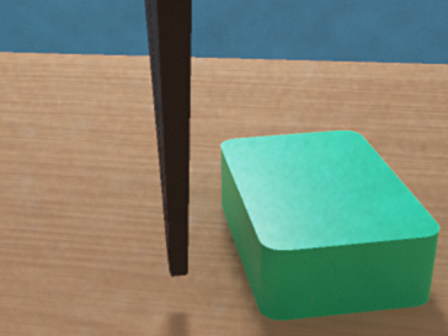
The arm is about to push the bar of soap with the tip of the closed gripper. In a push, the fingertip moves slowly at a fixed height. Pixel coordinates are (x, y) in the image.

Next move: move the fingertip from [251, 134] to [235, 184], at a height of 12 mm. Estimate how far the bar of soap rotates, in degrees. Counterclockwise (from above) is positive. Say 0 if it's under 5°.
16
